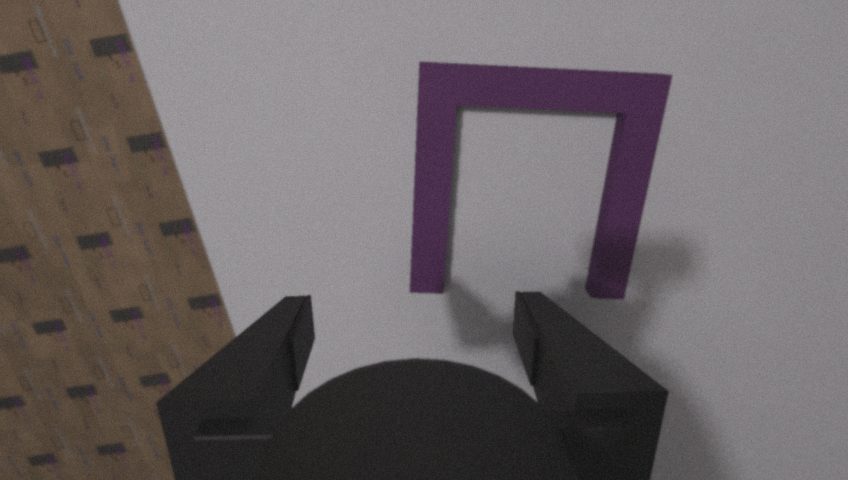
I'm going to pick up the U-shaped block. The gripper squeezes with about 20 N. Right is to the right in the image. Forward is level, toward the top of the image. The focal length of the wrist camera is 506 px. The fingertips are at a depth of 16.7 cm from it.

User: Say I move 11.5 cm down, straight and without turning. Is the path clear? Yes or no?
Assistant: Yes

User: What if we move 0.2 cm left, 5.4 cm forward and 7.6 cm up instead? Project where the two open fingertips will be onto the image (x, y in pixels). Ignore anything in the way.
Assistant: (178, 257) and (618, 250)

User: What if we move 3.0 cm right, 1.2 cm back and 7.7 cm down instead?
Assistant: (407, 256) and (543, 254)

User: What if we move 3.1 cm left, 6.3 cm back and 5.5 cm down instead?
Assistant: (278, 375) and (418, 372)

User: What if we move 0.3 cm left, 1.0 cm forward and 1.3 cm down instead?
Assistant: (309, 272) and (500, 269)

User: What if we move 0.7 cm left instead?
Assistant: (291, 316) and (491, 313)

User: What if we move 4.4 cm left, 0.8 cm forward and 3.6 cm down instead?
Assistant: (214, 253) and (385, 250)

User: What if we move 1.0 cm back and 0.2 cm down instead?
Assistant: (316, 339) and (510, 335)

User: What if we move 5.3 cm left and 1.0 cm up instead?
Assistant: (132, 335) and (348, 331)
